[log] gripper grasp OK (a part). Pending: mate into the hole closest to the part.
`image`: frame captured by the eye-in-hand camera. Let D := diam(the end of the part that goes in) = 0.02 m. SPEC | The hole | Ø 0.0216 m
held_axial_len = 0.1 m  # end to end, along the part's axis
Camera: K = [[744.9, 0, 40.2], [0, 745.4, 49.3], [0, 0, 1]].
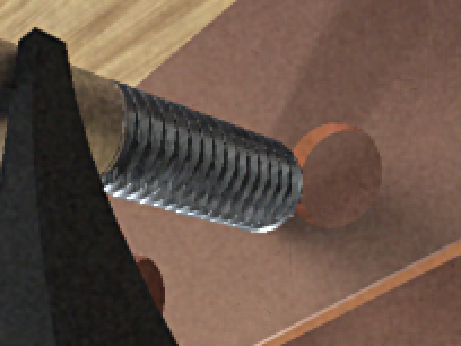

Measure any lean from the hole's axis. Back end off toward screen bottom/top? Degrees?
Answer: Toward screen bottom, 3°

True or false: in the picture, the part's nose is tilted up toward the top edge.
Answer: True

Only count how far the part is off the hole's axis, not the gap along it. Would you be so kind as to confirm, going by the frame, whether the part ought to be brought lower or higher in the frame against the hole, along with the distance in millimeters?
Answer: Higher, 7.4 mm

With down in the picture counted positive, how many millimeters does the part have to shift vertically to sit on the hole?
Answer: -7.4 mm

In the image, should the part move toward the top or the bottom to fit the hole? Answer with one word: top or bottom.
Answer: top

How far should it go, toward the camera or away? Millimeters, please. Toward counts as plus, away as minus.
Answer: +9.4 mm

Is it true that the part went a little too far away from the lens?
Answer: Yes

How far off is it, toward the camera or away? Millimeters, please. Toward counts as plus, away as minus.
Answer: -9.4 mm
